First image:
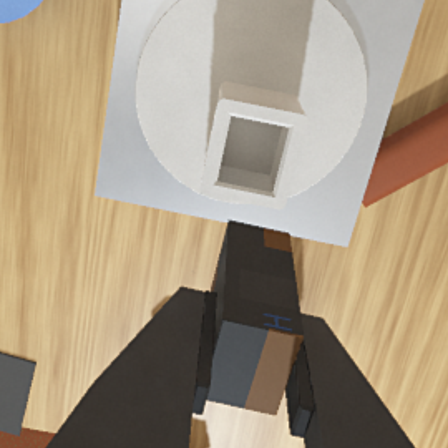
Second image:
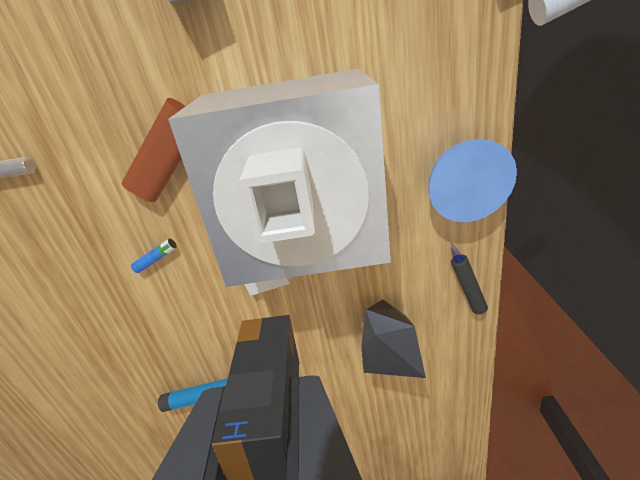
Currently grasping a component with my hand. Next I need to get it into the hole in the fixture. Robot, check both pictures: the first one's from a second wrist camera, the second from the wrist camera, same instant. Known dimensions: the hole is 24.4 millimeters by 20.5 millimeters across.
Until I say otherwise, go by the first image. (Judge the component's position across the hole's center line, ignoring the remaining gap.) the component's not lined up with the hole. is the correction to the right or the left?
to the right
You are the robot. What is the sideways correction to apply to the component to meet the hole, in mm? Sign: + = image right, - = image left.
+2 mm
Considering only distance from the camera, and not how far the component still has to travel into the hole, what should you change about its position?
Move it farther from the camera
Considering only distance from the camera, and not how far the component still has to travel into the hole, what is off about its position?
It is too close to the camera
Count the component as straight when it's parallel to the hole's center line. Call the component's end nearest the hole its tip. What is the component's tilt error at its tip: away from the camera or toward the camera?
The tip is off by 3.9° toward the camera.
